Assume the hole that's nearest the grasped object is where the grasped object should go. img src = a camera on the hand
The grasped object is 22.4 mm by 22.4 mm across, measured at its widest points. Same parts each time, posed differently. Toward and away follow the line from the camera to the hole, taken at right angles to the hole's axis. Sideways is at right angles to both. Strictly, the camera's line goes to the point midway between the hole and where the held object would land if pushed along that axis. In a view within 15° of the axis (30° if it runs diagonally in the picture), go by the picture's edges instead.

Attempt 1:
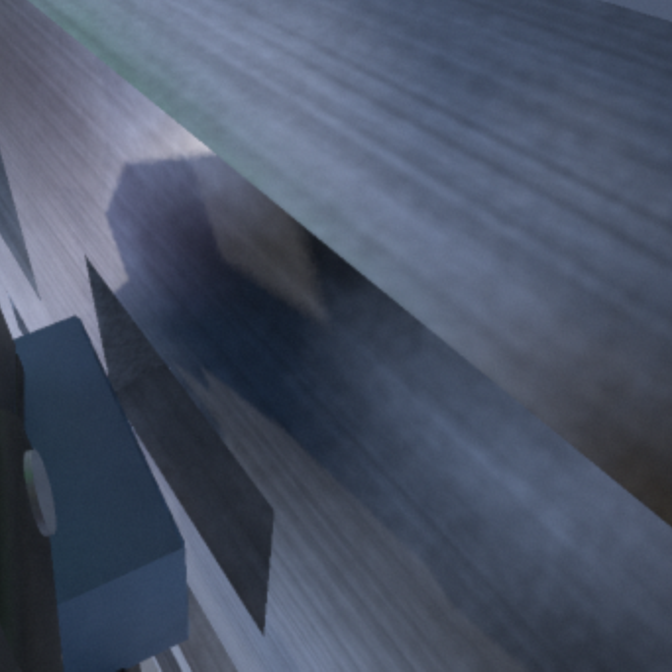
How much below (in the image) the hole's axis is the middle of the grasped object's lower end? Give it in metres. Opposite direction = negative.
0.0008
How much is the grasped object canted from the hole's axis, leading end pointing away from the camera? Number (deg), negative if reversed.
-2

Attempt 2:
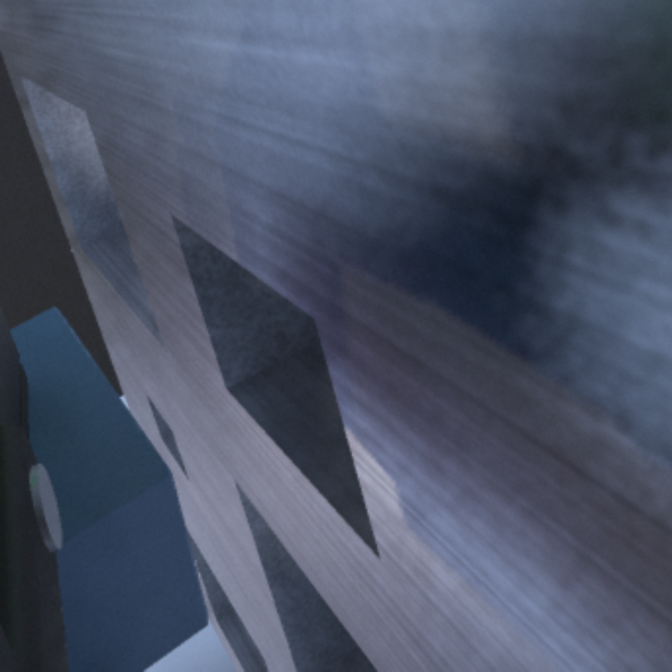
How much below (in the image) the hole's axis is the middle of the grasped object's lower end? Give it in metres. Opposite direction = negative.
0.0017
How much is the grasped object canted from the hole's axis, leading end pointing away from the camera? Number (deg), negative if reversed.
4

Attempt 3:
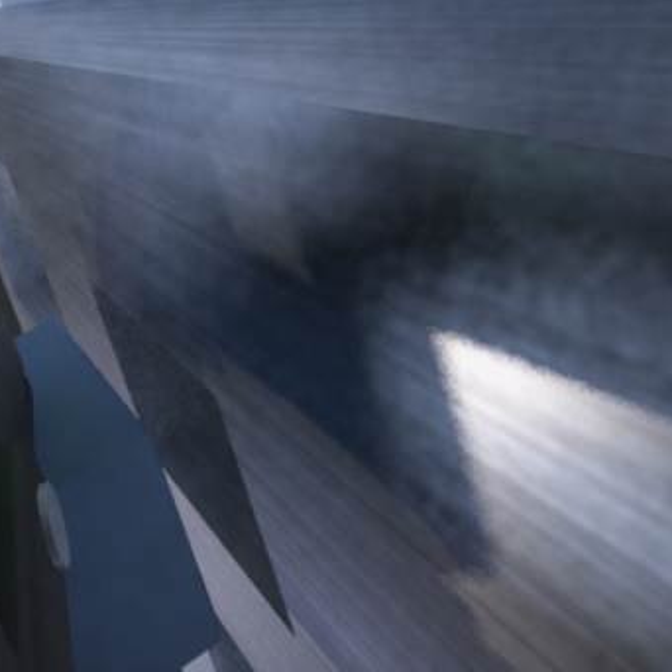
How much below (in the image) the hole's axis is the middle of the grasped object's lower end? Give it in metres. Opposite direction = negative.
-0.0002
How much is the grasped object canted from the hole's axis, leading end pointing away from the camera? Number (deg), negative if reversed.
0

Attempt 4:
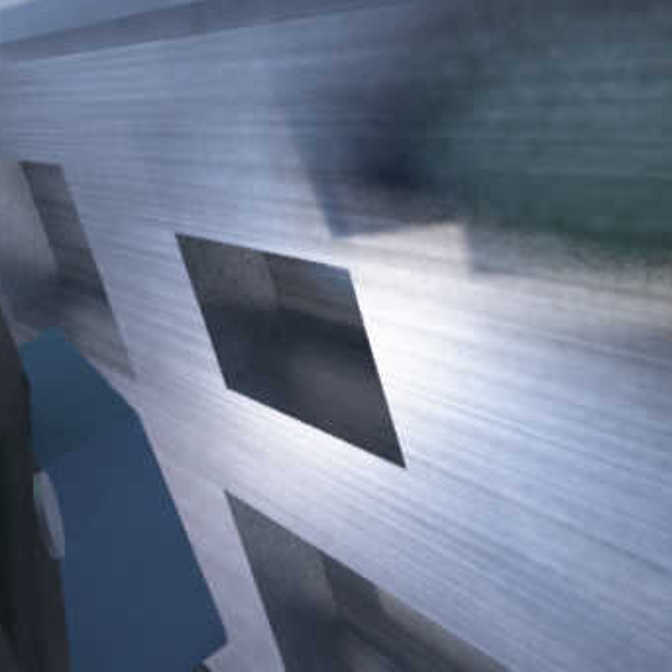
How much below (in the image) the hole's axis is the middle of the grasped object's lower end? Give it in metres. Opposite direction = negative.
-0.0014
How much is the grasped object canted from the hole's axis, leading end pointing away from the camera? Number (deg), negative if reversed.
-12
